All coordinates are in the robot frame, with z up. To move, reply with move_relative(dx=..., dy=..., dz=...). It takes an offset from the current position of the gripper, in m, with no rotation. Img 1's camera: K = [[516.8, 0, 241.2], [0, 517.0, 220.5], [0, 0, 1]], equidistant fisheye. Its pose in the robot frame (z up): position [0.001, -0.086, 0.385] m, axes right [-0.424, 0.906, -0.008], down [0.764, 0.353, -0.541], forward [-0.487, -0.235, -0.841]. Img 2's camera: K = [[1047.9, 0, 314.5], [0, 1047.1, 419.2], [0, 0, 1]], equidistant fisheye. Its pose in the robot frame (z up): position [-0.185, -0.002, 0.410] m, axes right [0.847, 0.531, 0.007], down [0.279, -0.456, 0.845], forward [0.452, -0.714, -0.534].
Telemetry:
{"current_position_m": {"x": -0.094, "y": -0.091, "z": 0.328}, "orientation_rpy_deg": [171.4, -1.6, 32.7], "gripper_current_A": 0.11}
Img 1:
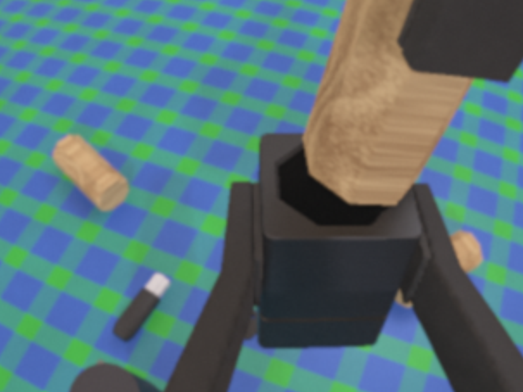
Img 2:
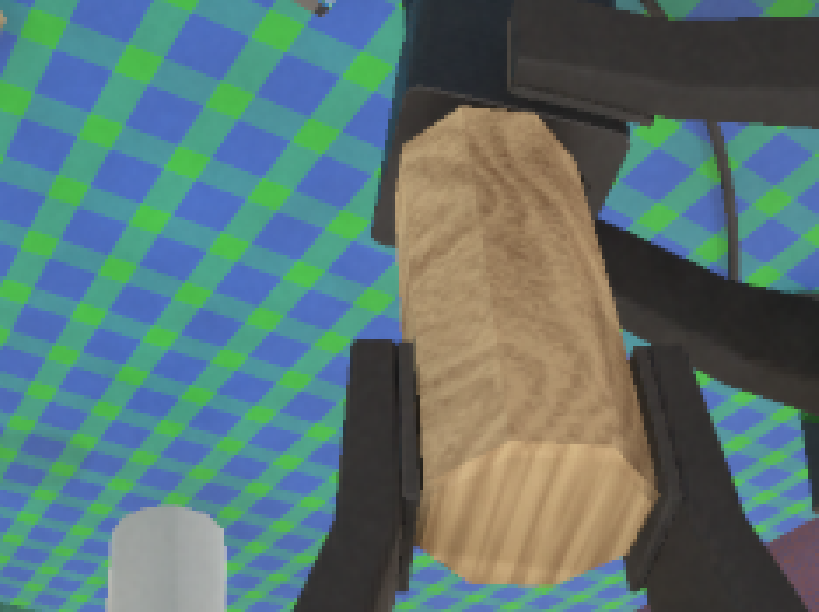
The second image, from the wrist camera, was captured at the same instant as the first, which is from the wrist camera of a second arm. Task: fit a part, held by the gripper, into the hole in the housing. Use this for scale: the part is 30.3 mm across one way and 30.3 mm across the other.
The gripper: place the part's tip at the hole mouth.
move_relative(dx=0.006, dy=-0.004, dz=-0.003)
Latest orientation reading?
[171.4, -1.6, 32.7]
